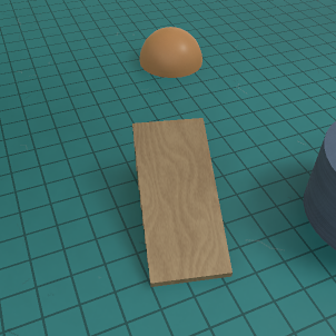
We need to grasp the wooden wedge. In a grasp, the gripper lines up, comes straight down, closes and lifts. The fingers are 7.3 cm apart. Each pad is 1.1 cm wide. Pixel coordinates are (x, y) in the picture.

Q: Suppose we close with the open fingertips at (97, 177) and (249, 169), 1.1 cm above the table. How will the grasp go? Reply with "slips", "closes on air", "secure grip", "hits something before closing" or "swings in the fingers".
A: secure grip
